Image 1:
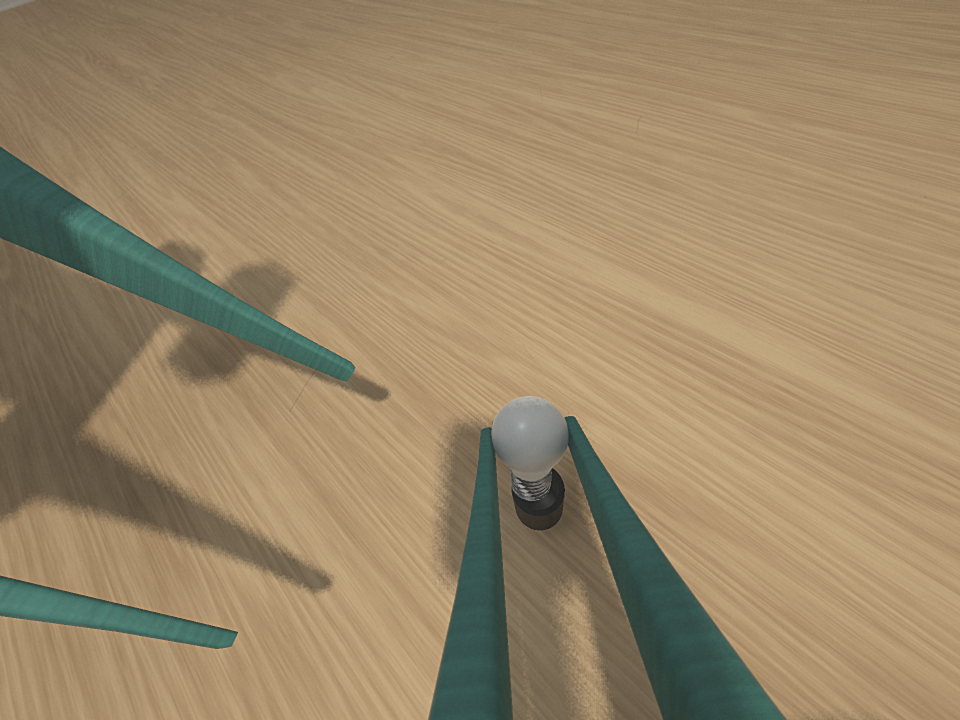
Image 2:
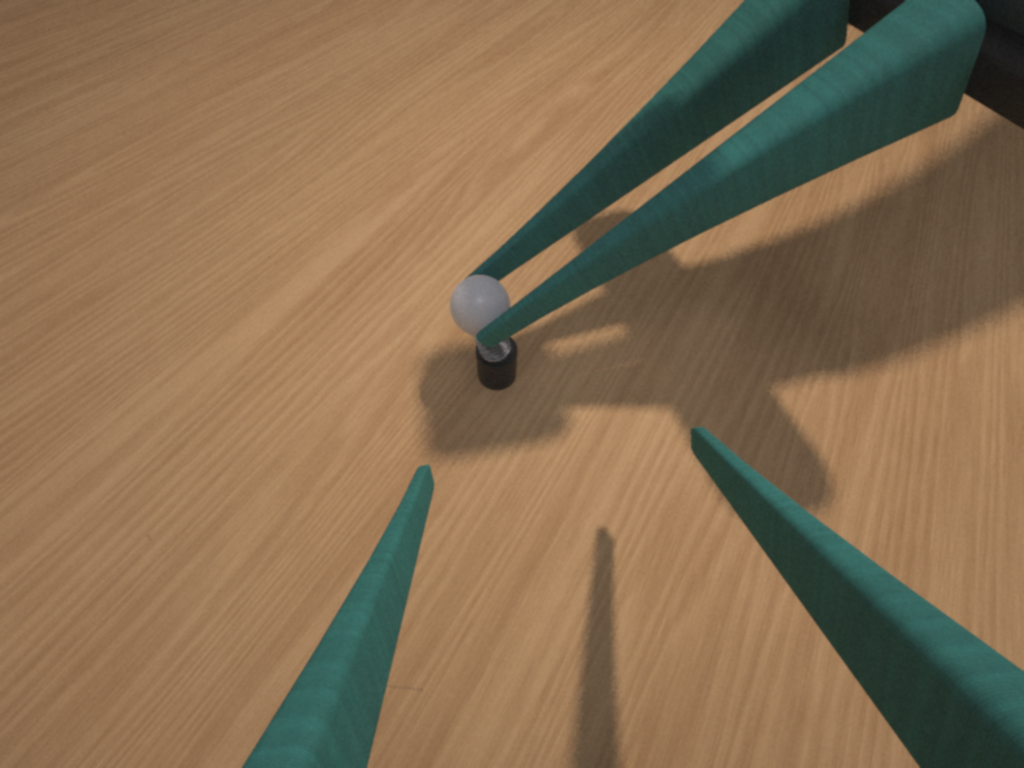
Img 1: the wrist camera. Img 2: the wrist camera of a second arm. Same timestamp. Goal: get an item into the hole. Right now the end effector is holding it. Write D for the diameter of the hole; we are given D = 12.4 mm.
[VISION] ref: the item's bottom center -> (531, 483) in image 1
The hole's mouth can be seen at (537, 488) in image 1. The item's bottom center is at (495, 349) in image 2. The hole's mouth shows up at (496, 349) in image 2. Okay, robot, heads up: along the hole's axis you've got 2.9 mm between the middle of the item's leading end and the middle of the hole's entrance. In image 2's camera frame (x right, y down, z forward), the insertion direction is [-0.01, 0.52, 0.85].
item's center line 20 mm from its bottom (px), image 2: (483, 315)

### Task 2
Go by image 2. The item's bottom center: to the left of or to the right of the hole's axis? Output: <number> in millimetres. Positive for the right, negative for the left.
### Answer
-0.4
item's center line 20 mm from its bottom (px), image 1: (530, 445)
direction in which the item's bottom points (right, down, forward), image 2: [0.18, 0.50, 0.84]
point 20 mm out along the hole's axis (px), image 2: (495, 315)

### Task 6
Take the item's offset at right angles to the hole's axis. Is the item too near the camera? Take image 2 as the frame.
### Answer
Yes
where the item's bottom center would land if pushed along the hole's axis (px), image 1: (531, 486)
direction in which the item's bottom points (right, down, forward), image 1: [0.10, 0.71, 0.69]

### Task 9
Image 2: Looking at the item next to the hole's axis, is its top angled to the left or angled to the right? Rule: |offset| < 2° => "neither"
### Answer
left

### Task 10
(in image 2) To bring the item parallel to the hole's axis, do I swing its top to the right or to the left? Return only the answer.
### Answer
right
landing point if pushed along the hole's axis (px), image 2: (495, 353)
